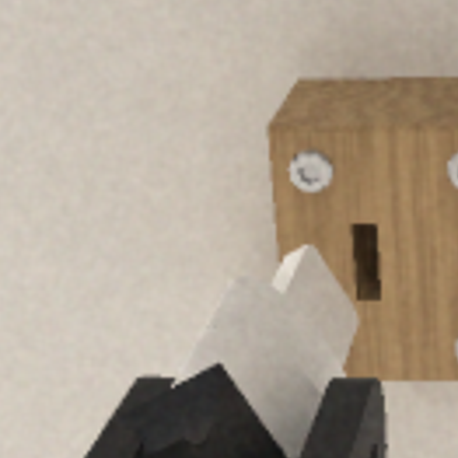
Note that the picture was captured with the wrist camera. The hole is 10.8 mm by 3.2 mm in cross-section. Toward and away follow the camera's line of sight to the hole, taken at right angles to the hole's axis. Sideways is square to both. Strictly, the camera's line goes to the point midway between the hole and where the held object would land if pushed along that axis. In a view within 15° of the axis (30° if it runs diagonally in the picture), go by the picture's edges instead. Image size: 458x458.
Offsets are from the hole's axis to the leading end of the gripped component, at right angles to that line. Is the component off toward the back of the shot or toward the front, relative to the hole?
Toward the front

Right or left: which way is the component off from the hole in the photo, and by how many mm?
Left, 3.7 mm

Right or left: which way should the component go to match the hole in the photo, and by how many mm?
Right, 3.7 mm

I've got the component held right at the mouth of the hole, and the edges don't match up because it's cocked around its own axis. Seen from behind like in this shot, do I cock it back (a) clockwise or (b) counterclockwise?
a
